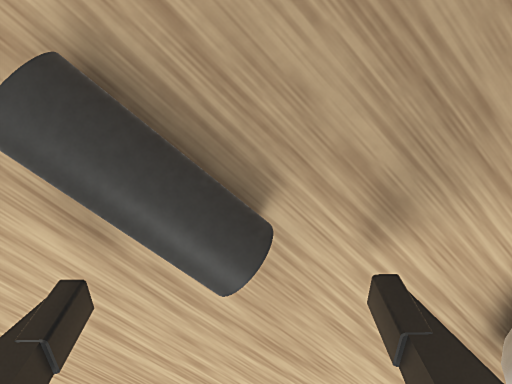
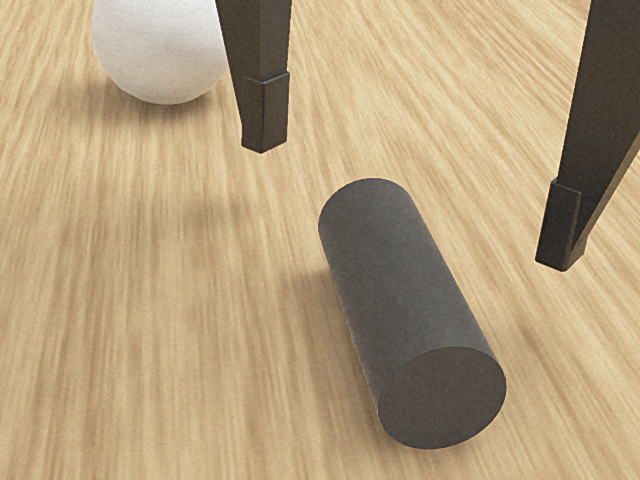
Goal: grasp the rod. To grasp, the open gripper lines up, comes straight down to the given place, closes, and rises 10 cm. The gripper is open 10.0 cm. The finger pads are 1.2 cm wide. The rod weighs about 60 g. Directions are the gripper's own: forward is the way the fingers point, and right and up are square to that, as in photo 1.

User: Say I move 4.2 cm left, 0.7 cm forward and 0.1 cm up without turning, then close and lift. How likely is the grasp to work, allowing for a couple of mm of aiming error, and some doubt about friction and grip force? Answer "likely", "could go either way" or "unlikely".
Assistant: unlikely
